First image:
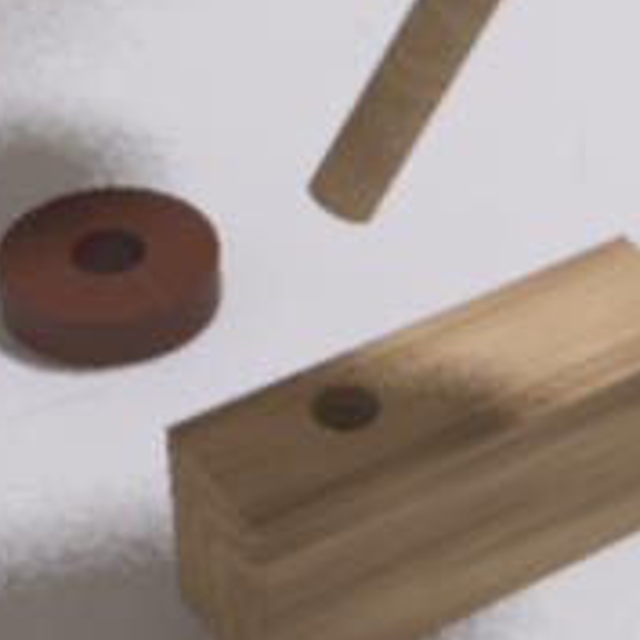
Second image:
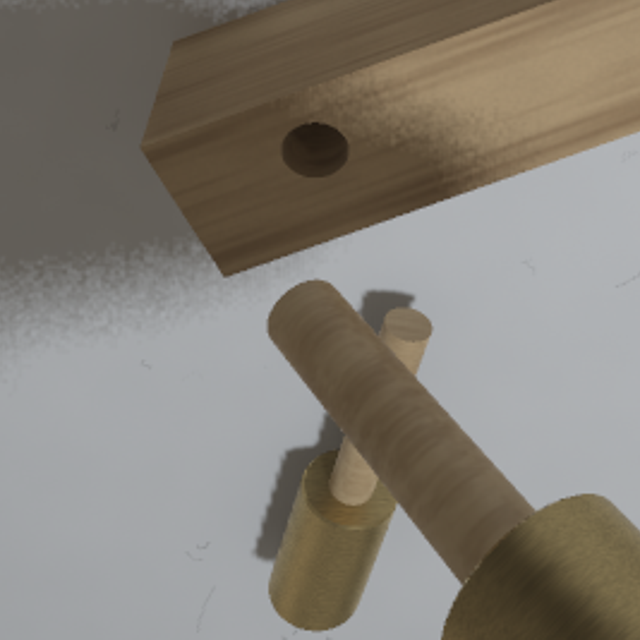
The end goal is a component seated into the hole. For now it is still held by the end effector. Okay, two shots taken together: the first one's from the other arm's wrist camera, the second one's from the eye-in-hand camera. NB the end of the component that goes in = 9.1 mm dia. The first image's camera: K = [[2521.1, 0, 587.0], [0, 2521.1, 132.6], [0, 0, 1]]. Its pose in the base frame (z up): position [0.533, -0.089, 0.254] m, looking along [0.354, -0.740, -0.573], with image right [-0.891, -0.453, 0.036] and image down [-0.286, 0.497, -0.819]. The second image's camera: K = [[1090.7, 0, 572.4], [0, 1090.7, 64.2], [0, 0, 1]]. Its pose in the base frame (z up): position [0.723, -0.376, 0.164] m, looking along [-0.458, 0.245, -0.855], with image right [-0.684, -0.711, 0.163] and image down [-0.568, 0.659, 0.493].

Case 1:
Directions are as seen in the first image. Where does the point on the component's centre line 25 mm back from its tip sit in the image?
(434, 40)
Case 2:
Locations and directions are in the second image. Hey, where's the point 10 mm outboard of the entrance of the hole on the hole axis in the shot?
(312, 192)
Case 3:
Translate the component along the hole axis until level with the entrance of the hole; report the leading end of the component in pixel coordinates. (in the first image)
(345, 407)
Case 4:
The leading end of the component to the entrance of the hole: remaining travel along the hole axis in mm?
34.0 mm
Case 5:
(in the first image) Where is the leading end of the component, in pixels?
(339, 201)
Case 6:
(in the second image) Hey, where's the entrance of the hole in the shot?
(315, 150)
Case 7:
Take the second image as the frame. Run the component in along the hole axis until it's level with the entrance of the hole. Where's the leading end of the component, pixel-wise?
(315, 150)
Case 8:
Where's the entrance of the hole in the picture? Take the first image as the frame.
(345, 407)
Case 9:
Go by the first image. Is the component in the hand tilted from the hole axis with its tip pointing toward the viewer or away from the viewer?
toward
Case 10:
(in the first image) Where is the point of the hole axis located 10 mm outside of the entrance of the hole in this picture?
(343, 349)
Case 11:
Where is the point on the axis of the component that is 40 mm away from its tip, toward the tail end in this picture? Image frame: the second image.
(504, 553)
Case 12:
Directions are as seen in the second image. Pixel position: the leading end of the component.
(303, 313)
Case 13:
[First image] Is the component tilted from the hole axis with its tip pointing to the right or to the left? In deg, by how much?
left, 28.5°
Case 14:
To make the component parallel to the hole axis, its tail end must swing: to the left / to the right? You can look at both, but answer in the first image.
left
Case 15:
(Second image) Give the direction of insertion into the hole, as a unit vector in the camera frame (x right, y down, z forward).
[-0.16, -0.49, 0.85]
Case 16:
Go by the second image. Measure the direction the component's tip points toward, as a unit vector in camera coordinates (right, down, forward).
[-0.62, -0.39, 0.67]
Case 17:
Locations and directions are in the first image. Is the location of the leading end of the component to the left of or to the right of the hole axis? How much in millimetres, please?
0.0 mm
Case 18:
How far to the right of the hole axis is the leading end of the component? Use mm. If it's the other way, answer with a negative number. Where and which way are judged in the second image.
0.0
